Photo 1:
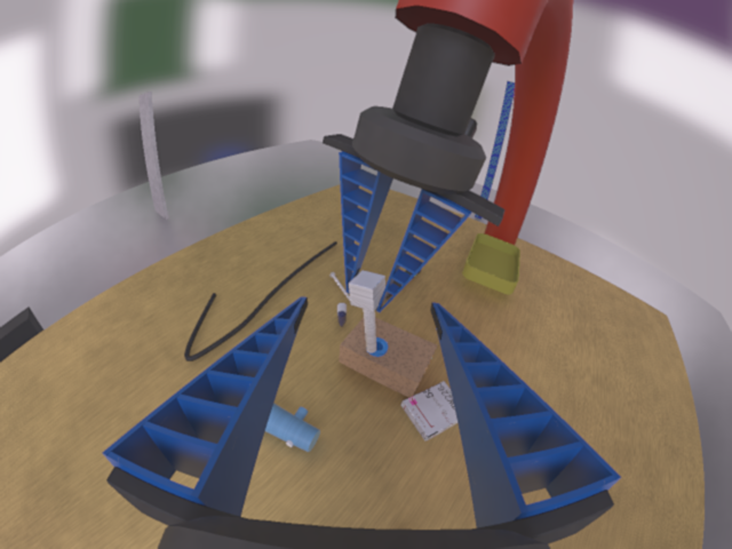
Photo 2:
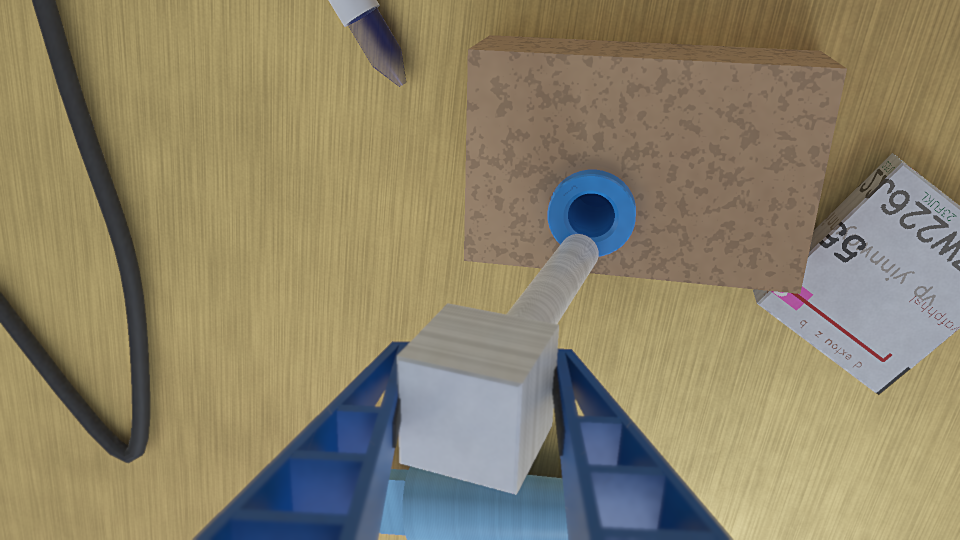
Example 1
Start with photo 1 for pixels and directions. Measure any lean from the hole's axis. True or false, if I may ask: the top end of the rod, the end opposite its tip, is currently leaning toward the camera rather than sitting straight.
False
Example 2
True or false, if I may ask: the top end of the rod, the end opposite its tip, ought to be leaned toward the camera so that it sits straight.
True
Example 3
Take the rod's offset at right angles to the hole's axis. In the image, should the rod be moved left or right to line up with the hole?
Right
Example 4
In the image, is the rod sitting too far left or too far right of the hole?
Left
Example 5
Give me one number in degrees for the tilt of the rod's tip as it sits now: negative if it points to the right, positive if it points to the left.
-10°
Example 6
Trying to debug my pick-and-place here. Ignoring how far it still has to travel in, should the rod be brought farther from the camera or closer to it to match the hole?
Farther
